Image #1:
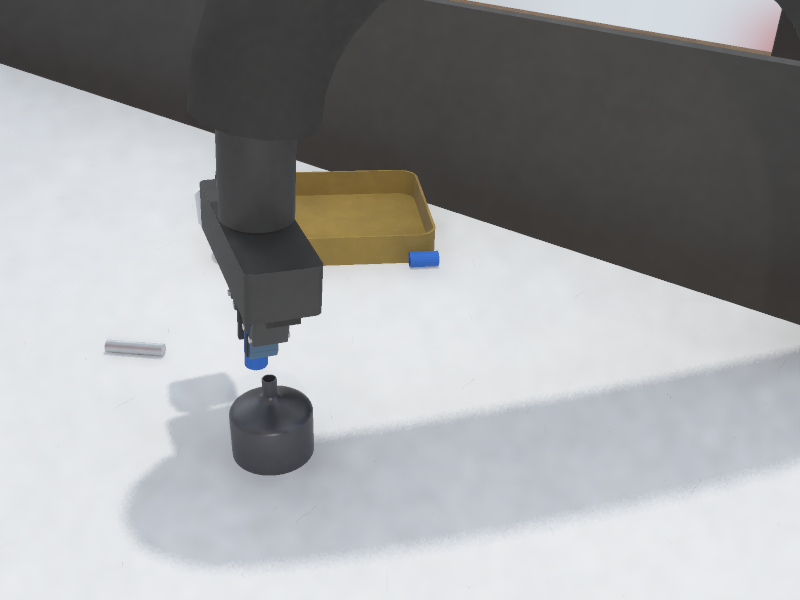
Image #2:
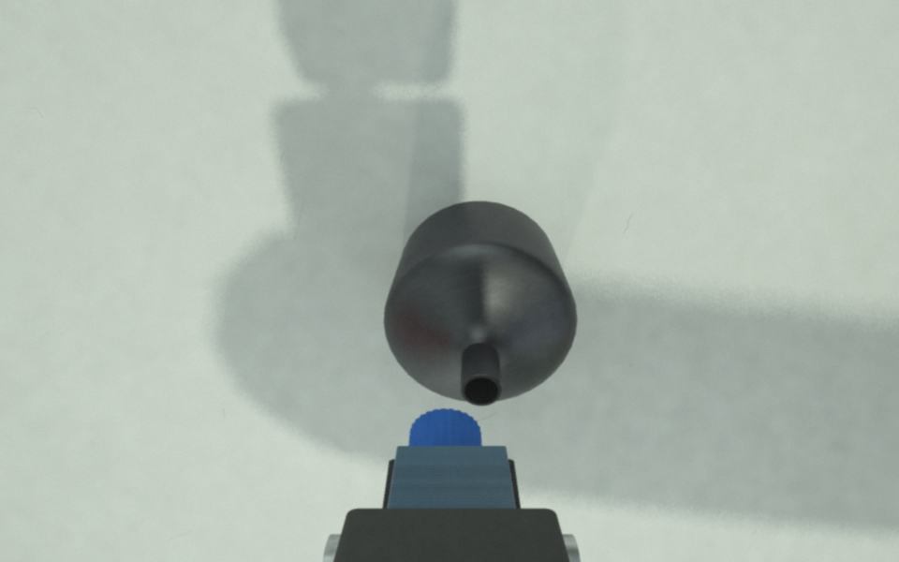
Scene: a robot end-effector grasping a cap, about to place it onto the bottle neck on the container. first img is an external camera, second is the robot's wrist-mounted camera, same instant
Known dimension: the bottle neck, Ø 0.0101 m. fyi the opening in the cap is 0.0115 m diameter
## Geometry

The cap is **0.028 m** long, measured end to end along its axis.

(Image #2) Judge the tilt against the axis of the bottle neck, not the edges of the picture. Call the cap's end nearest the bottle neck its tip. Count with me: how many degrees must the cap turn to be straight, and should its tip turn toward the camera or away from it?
2.8 degrees, away from the camera.
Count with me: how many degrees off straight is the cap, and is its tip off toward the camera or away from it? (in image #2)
2.8 degrees, toward the camera.
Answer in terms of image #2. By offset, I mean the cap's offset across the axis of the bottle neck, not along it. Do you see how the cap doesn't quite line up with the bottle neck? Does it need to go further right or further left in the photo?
It needs to go further right.
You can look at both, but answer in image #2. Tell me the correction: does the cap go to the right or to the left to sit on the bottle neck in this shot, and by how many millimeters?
To the right, 7.9 millimeters
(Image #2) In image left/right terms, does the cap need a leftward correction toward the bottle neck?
No
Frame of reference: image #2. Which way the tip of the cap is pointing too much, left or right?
It points too much to the left.
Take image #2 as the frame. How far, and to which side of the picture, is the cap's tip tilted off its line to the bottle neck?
2.3° to the left
